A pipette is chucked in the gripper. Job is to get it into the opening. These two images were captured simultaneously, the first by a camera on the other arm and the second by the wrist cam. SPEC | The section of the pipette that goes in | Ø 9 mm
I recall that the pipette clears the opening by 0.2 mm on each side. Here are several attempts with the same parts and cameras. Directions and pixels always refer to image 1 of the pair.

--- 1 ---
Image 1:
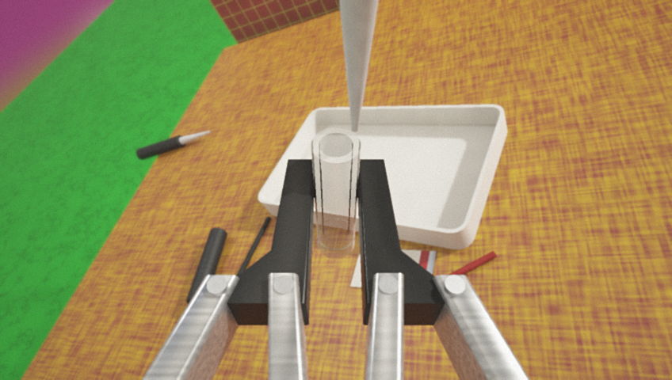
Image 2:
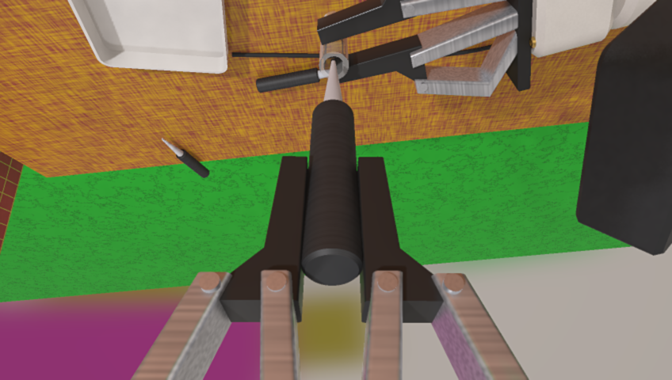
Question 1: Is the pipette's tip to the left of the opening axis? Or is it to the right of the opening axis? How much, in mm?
right, 4.9 mm

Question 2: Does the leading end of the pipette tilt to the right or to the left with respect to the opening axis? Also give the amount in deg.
right, 1°
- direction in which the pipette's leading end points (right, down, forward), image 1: [0.01, 0.63, 0.77]

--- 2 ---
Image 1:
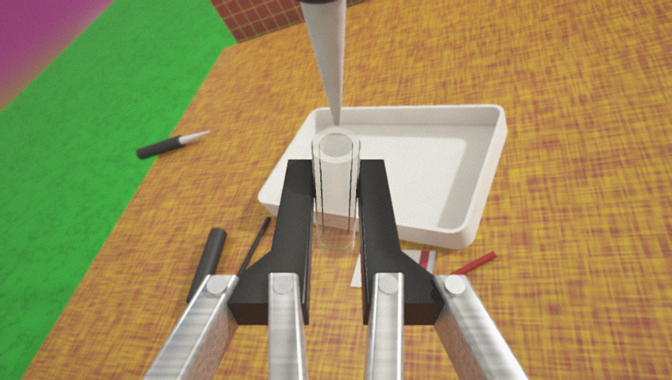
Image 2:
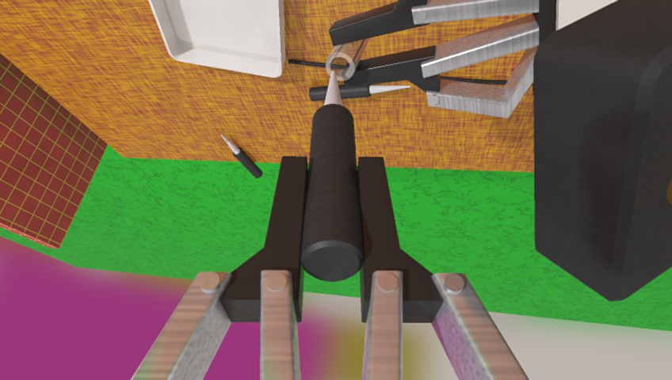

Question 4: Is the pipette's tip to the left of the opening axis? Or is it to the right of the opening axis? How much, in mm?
right, 0.4 mm

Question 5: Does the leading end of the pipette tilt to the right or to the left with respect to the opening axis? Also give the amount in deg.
right, 4°
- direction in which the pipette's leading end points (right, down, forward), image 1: [0.07, 0.44, 0.89]
